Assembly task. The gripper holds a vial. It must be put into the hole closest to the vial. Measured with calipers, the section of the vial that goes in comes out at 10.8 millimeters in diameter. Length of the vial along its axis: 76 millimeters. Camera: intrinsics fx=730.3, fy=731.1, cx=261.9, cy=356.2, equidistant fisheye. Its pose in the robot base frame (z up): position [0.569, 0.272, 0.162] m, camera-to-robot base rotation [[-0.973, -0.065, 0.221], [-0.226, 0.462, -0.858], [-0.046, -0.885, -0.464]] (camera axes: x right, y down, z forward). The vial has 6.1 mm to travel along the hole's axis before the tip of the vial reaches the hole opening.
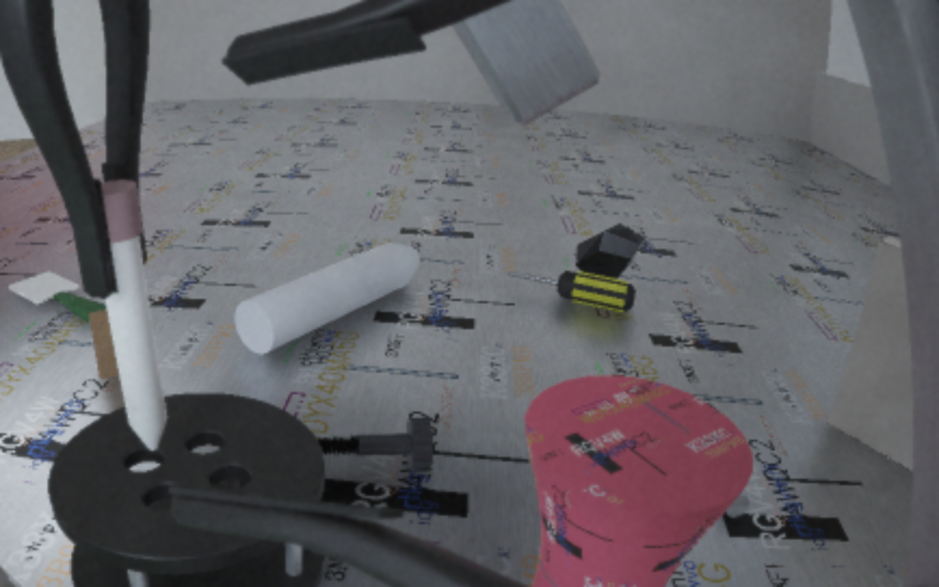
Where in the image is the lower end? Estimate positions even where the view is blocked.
(153, 447)
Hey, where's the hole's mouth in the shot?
(143, 458)
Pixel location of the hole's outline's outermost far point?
(142, 447)
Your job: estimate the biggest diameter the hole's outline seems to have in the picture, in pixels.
38 px
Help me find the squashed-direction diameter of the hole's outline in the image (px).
22 px
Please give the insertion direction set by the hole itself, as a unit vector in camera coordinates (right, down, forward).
[0.05, 0.88, 0.46]
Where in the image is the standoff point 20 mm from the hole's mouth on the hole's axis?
(134, 400)
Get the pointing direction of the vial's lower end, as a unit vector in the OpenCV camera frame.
[0.07, 0.87, 0.49]
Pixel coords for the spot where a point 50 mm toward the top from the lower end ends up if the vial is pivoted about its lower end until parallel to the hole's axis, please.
(130, 284)
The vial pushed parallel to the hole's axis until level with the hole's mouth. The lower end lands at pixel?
(156, 464)
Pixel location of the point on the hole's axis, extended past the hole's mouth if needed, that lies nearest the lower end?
(140, 441)
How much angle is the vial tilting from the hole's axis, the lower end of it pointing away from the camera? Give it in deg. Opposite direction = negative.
1
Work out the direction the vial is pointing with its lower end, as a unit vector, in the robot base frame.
[-0.02, -0.03, -1.00]
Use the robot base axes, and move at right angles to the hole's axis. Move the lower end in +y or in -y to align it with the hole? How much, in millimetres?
-y, 2.3 mm
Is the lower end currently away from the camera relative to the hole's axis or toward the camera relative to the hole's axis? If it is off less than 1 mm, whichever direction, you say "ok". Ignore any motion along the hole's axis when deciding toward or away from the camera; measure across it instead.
Toward
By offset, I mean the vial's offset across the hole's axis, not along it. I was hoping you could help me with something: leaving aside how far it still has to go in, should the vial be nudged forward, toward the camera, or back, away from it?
back
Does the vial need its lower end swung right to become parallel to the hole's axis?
No
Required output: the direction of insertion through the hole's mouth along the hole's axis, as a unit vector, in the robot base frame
[0.00, 0.00, -1.00]
